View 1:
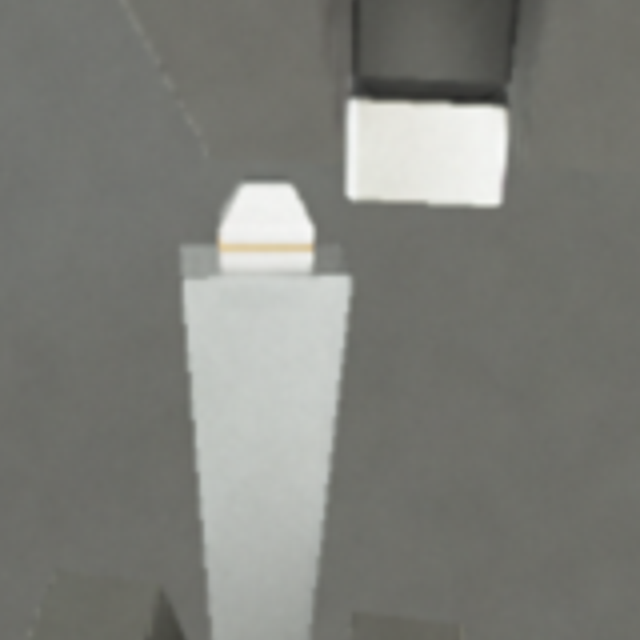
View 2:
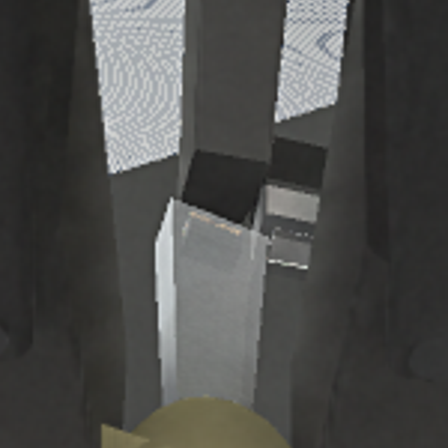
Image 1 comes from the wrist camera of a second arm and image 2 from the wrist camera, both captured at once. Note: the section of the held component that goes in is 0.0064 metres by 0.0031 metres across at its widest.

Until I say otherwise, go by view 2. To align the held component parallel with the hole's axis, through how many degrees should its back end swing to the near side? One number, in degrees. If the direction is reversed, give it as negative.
-5.7
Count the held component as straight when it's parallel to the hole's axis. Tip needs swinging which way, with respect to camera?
Toward the camera.
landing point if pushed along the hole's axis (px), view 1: [265, 179]
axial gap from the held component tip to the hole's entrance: 0.2 mm
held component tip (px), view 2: [212, 220]
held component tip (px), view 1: [265, 181]
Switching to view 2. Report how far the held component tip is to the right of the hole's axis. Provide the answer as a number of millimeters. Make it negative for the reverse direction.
-10.7
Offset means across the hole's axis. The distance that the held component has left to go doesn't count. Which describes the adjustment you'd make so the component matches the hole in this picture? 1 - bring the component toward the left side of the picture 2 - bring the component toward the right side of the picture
2
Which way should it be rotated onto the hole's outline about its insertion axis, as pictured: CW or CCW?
CCW
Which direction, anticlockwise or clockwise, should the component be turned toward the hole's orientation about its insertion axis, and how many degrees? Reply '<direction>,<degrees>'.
anticlockwise,9.3
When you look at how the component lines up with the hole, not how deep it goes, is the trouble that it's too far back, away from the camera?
No
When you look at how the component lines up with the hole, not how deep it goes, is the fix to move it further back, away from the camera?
Yes
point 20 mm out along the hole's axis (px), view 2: [306, 341]
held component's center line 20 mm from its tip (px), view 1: [262, 424]
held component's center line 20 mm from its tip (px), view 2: [210, 293]
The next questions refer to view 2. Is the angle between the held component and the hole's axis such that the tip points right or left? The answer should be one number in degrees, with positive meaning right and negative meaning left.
-0.9
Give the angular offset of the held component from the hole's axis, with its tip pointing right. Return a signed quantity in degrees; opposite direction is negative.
-0.9
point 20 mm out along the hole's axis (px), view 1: [411, 402]
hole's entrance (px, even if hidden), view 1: [424, 177]
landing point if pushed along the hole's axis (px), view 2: [212, 220]
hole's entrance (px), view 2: [299, 250]
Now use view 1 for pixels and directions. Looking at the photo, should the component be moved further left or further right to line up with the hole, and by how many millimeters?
Further right, 11.4 mm
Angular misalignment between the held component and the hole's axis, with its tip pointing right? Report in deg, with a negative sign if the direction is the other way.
0.7
